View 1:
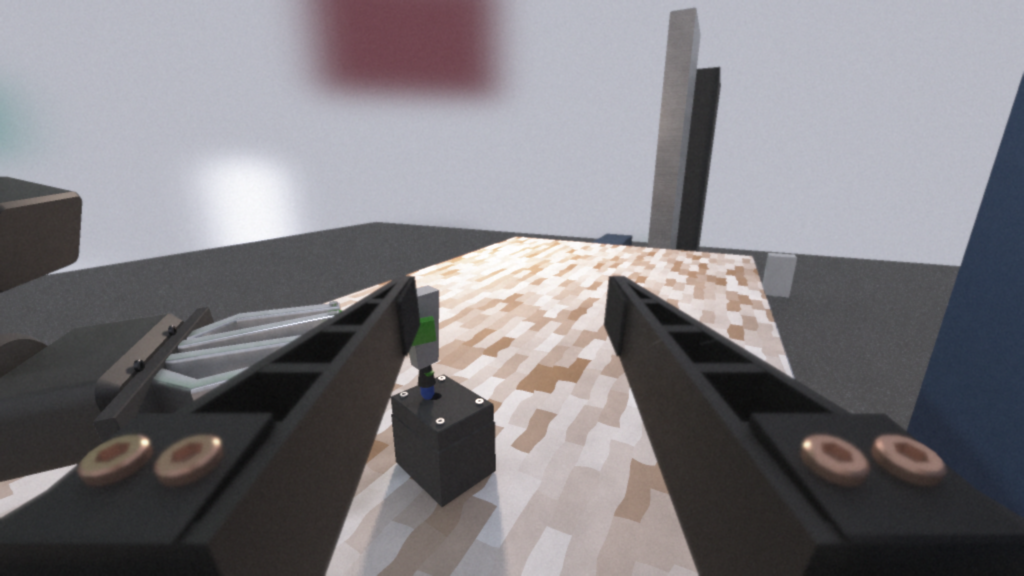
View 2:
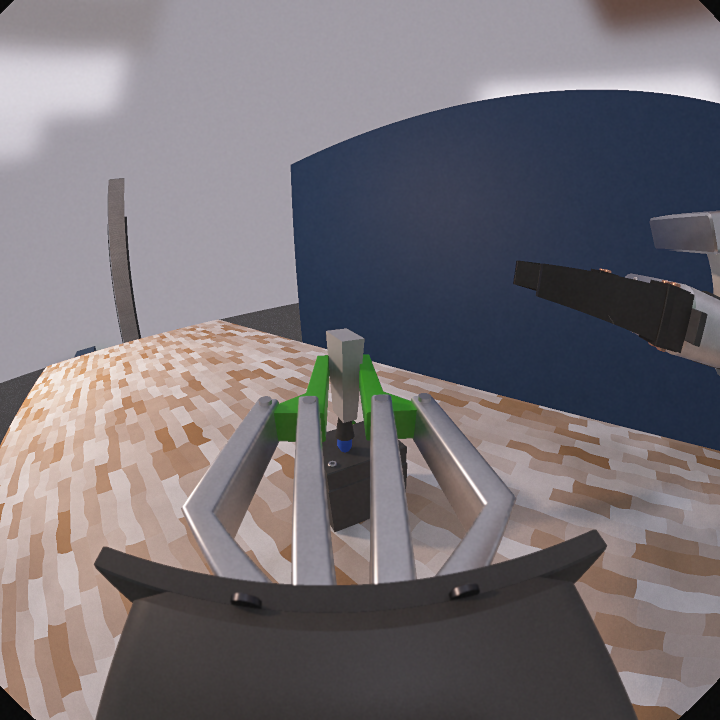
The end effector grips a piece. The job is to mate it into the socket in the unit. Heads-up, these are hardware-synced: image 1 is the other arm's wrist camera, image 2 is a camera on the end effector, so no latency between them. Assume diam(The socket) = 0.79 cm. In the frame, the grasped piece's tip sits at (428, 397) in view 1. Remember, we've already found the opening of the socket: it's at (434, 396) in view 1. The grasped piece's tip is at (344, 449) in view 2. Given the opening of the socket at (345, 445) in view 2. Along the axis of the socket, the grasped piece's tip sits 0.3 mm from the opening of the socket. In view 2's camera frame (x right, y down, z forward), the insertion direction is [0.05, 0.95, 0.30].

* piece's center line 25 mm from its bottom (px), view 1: (424, 358)
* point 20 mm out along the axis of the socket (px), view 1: (432, 364)
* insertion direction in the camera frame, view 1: [0.00, 0.96, 0.29]
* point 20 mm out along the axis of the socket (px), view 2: (342, 414)
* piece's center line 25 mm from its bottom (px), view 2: (344, 409)
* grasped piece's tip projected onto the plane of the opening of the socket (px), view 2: (344, 450)
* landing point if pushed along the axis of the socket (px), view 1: (428, 397)

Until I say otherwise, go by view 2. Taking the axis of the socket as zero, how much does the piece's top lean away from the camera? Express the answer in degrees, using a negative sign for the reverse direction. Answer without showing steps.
-2

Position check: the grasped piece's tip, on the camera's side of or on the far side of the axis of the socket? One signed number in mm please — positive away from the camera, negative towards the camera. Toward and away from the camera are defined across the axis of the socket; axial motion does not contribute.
-3.8

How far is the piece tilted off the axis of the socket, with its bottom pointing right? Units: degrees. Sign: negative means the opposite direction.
-3

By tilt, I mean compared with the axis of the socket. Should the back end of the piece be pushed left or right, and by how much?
Left, 3°
